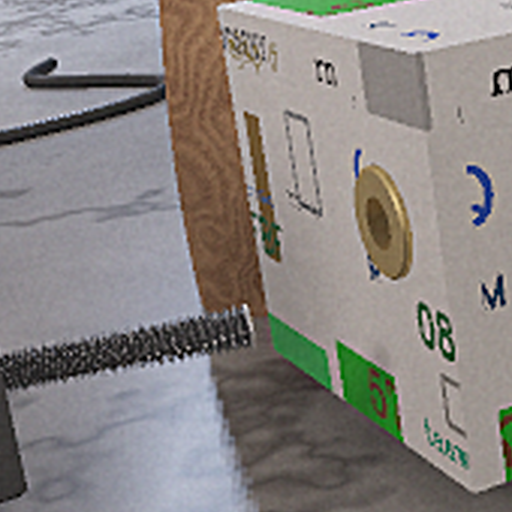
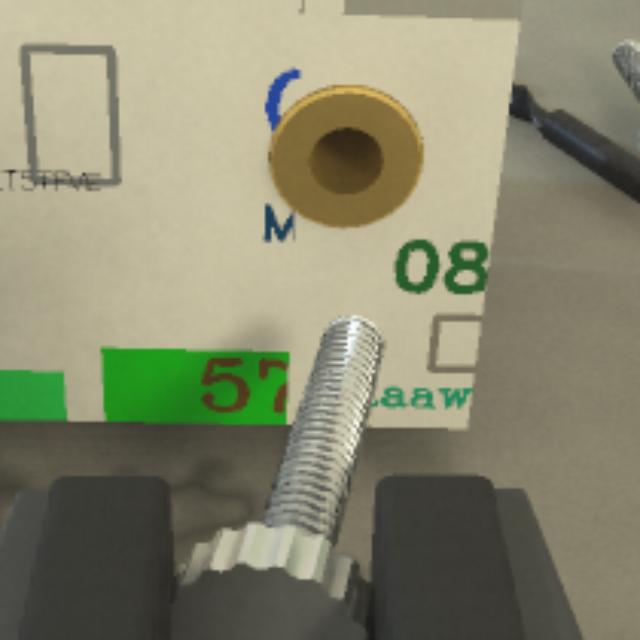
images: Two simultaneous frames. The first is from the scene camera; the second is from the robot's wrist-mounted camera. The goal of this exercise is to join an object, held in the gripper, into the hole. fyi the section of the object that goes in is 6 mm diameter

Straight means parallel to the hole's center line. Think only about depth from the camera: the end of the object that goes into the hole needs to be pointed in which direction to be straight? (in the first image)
Away from the camera

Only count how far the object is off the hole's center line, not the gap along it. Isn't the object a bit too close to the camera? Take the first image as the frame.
No

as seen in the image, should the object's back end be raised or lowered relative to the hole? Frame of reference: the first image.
it should be lowered.

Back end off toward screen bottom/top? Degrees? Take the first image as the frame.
Toward screen top, 5.0°

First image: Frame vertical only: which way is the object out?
Toward the bottom
